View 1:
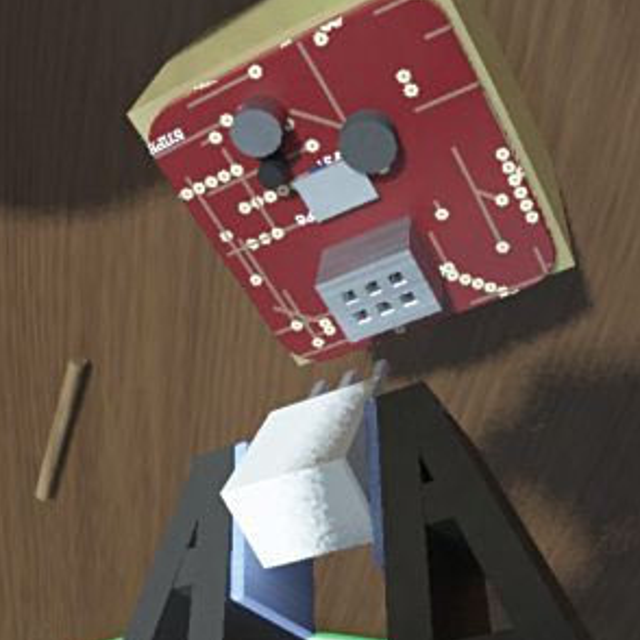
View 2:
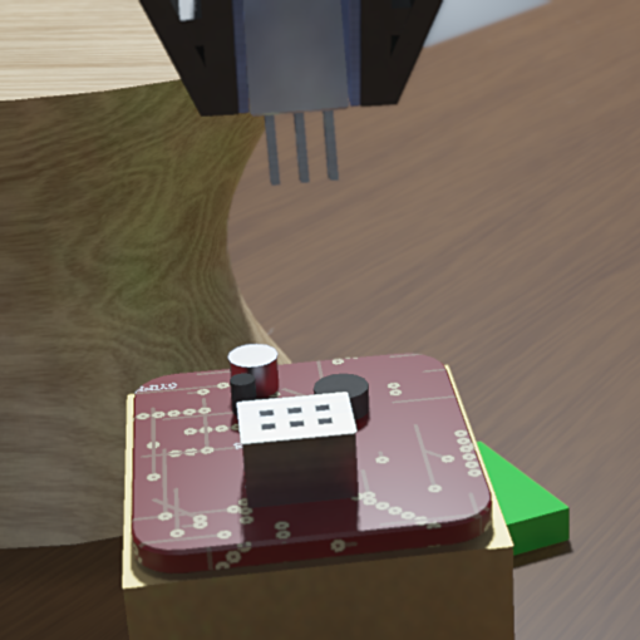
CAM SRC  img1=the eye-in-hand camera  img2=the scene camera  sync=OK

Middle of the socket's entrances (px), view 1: (378, 298)
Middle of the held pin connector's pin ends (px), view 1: (360, 389)
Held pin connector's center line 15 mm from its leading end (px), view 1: (325, 465)
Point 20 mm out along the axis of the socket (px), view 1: (368, 397)
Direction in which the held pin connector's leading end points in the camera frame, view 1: [0.28, -0.38, 0.88]
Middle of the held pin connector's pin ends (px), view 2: (304, 181)
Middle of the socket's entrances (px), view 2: (295, 417)
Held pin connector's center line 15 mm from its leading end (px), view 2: (293, 54)
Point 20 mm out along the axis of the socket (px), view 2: (285, 269)
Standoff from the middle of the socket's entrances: 28.1 mm
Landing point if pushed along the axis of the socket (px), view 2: (317, 387)
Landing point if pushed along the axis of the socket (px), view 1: (376, 246)
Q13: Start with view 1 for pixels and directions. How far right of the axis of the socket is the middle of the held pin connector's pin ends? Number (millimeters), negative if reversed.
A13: -1.0
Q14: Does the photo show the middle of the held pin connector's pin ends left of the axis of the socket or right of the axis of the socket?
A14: Left
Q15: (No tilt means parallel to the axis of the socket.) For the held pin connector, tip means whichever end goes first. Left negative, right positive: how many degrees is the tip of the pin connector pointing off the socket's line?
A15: 8.2°
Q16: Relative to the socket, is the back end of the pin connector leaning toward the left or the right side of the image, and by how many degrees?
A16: Toward the left side, 8.2 degrees
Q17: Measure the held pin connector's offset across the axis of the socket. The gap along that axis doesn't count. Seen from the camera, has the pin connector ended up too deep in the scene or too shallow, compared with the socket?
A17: Too shallow
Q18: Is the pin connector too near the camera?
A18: Yes
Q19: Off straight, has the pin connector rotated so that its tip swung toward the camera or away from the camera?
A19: Away from the camera
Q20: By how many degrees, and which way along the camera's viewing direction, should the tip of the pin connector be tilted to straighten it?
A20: 12.9° toward the camera
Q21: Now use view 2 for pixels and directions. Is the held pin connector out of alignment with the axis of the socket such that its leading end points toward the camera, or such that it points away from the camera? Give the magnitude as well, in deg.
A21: 15.2° toward
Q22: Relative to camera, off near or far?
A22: Far
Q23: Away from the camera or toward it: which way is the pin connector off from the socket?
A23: away
